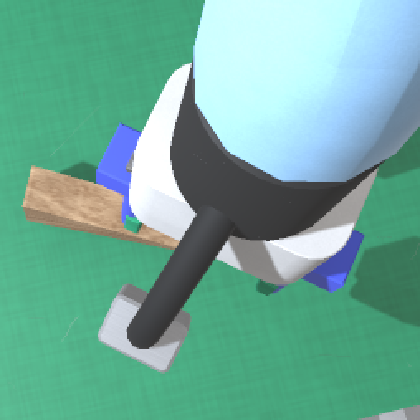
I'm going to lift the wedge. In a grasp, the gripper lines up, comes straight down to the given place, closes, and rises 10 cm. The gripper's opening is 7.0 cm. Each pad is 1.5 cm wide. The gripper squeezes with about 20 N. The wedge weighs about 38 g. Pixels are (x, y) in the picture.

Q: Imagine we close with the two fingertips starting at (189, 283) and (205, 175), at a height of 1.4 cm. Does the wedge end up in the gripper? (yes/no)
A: no
